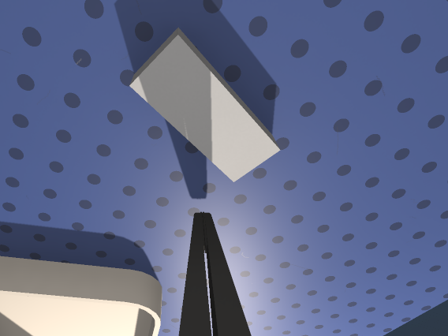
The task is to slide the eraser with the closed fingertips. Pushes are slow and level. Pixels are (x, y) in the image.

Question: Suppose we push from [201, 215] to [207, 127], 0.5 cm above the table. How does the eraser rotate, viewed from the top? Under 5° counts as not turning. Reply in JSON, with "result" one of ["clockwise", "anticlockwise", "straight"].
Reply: {"result": "anticlockwise"}
